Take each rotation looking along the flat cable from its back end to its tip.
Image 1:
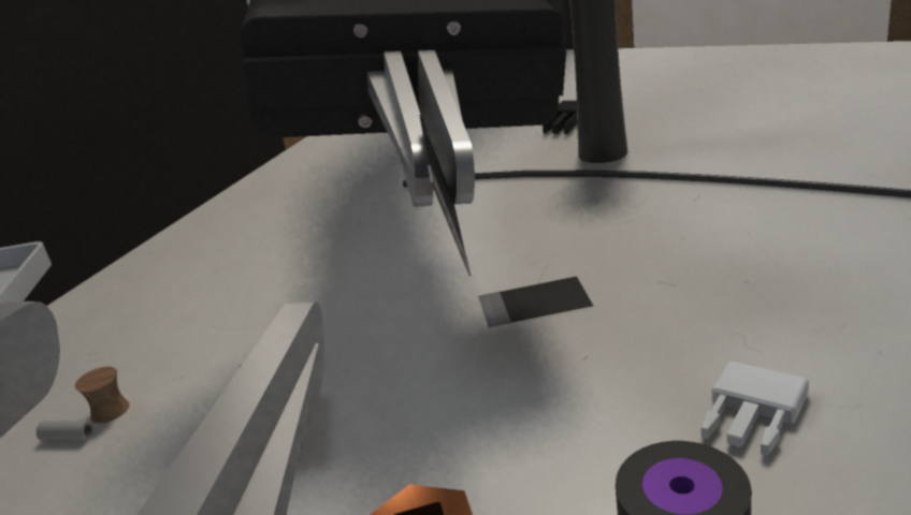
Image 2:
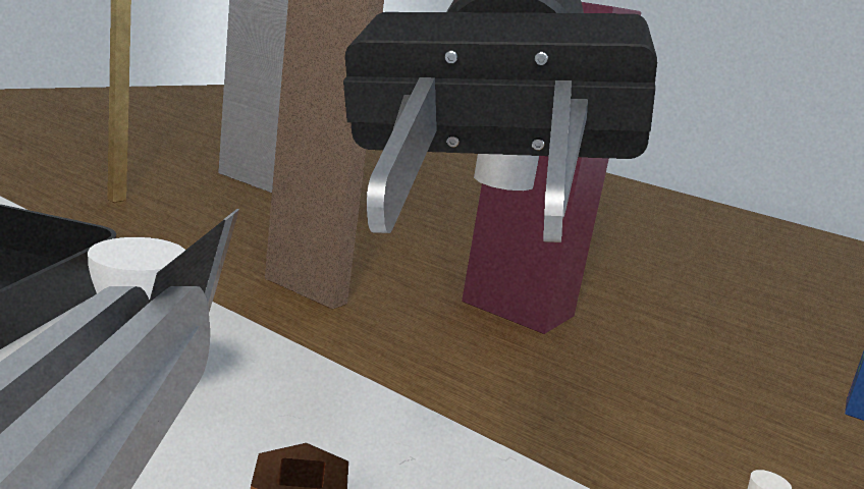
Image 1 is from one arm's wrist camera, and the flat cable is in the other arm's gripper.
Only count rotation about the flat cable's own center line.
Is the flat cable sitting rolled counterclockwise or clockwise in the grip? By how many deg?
clockwise, 20 deg
